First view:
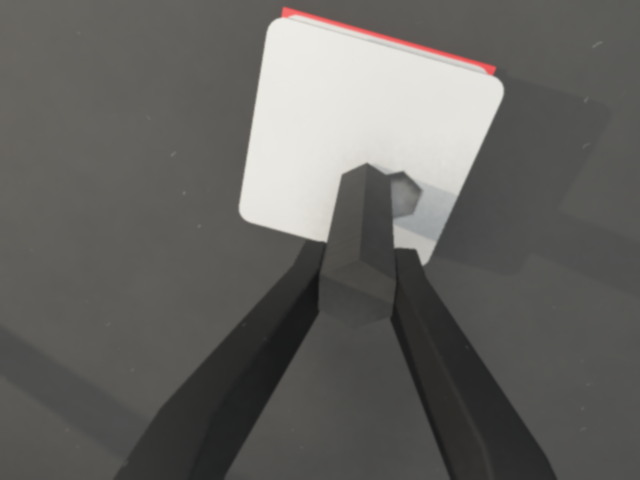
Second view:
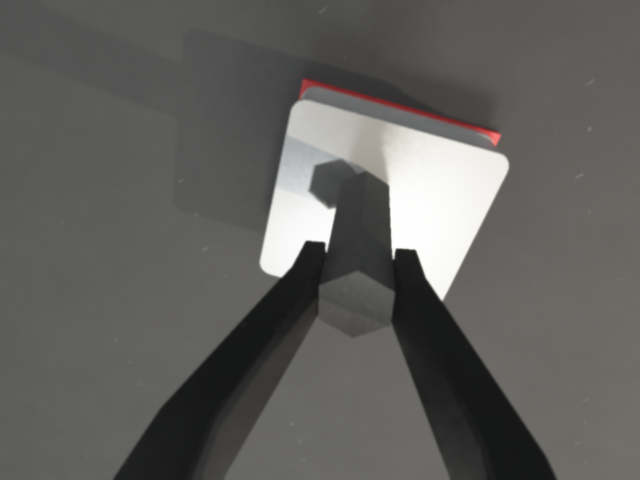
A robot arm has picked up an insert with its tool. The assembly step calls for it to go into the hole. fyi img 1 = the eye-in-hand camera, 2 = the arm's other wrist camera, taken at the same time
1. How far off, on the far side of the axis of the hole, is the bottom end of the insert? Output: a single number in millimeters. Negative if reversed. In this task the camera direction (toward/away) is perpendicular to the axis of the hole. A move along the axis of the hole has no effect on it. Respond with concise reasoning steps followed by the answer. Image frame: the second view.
The second view: leading end at (364, 196), hole at (335, 184)
The first view: leading end at (364, 188), hole at (394, 197)
Let g be the gap along the axis, d the offset away from the second view's camera, and s the offset to the right in the second view
s ≈ 16.8 mm
In the second view it looks 2.4 mm out along the axis: 0.39 g + 0.92 d - 0.08 s = 2.4
In the first view it looks -5.8 mm out along the axis: 0.4 g - 0.88 d - 0.24 s = -5.8
Solving: g = 2.3 mm, d = 3.1 mm
=> 3.1
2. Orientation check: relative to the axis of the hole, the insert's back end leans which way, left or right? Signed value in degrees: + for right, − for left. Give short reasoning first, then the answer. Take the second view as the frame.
Leading end at (364, 196)
50 mm back along its center line: (360, 241)
If it were straight, that would be at (360, 241)
The difference has a component of 0.0 px right
At about 2.25 px/mm, that's 0.0 / 2.25 = 0.0 mm
Its back end leans asin(0.0 / 50) = 0° that way
=> 0
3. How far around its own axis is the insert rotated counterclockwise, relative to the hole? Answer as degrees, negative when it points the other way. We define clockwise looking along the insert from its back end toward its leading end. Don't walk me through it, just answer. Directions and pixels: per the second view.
12
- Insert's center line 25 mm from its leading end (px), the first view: (363, 208)
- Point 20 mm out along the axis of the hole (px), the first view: (395, 212)
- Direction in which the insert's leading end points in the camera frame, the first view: [0.12, -0.49, 0.86]
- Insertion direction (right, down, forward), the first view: [0.12, -0.49, 0.86]
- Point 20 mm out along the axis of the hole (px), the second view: (331, 199)
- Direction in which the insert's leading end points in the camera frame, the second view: [0.12, -0.49, 0.86]
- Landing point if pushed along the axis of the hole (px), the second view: (364, 194)
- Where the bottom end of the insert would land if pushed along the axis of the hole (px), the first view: (365, 187)
